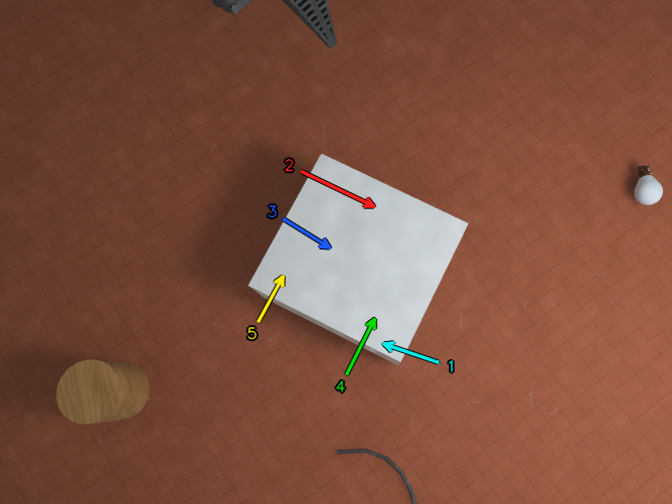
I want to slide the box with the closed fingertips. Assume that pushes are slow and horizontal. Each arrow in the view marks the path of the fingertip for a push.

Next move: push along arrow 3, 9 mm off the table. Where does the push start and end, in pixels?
From (284, 219) to (329, 247)

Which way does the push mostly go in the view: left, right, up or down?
right

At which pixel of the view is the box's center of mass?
(361, 262)

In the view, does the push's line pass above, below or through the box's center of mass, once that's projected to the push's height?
Through it

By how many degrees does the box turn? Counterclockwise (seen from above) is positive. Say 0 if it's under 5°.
0
